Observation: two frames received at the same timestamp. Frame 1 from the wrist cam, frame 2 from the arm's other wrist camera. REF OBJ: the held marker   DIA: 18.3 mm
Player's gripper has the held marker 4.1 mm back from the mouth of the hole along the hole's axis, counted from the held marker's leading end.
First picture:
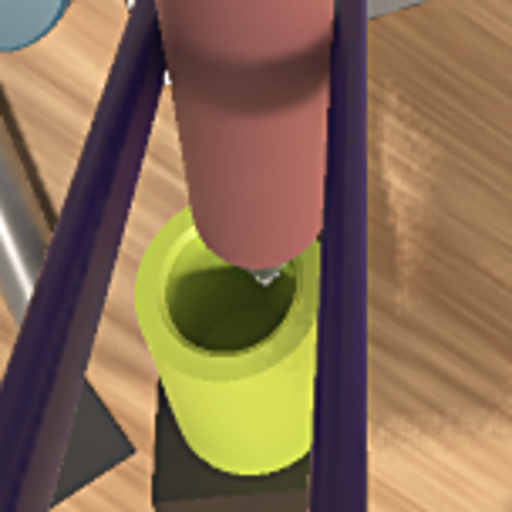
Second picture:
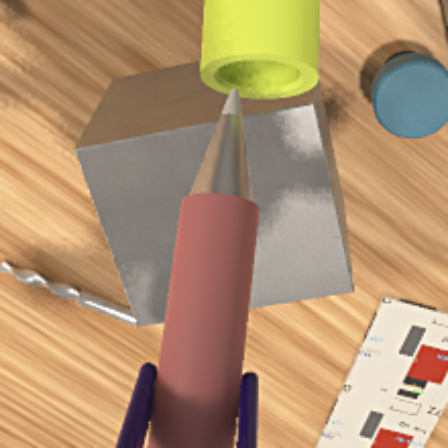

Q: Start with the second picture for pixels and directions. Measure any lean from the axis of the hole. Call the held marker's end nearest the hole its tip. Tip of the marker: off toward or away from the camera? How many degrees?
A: Away, 4°
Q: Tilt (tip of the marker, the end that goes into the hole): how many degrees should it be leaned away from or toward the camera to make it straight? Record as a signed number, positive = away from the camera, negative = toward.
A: -4°
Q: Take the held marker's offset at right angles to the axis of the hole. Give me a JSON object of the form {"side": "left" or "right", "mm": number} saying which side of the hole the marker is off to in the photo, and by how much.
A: {"side": "left", "mm": 6}
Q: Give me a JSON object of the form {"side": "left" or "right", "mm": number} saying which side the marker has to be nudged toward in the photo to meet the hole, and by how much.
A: {"side": "right", "mm": 6}
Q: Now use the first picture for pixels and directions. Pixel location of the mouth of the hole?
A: (230, 282)
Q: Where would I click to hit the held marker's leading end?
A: (265, 278)
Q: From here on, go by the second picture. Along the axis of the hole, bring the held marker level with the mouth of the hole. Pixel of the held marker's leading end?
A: (235, 74)
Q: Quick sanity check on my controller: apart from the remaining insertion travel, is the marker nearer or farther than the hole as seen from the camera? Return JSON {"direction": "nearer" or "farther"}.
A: {"direction": "nearer"}
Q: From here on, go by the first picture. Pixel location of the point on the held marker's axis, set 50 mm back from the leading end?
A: (255, 133)
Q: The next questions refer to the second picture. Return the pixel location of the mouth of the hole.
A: (259, 77)
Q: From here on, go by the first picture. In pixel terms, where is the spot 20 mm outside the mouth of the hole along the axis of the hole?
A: (214, 223)
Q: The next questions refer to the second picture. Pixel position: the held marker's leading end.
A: (234, 90)
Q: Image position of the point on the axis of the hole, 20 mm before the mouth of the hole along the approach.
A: (256, 155)
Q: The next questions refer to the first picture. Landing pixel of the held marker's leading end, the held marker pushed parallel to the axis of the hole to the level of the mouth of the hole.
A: (268, 289)
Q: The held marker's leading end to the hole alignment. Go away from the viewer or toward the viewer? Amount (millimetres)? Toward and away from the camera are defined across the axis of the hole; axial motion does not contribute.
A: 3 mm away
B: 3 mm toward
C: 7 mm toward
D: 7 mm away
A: A
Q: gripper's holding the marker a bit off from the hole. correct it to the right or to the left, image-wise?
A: to the left
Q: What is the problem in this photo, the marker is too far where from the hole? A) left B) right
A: B
